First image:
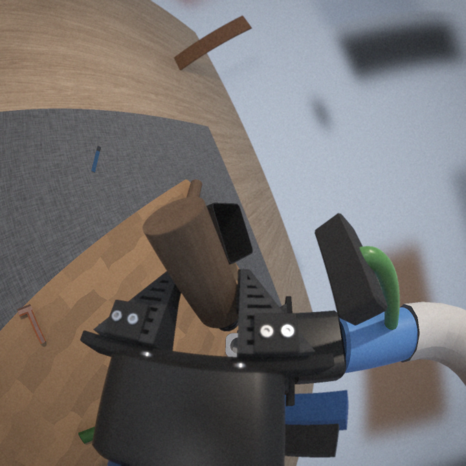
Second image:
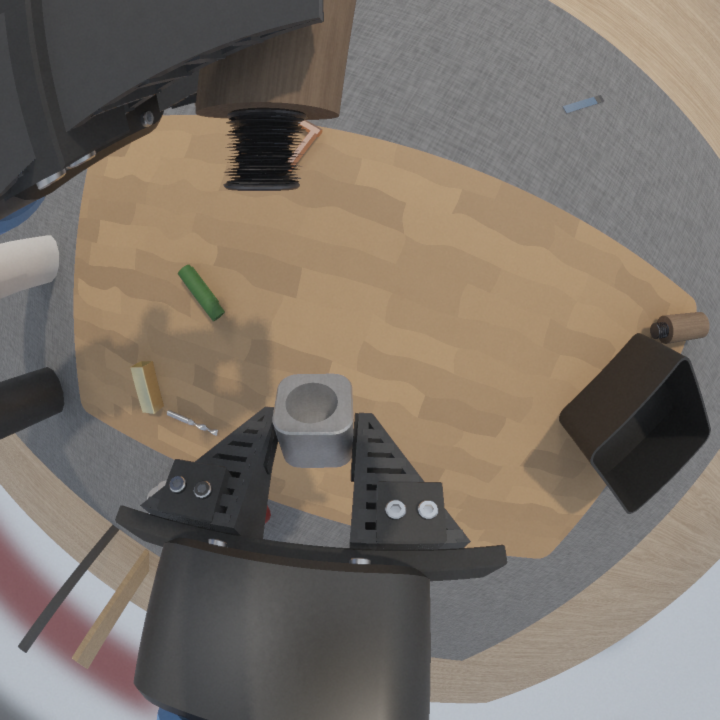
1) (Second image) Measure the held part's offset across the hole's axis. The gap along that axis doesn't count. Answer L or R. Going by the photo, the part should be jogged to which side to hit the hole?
R
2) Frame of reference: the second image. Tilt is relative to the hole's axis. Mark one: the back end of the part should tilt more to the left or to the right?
left
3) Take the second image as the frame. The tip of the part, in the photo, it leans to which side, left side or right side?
left
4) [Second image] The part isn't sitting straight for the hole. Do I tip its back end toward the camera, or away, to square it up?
Toward
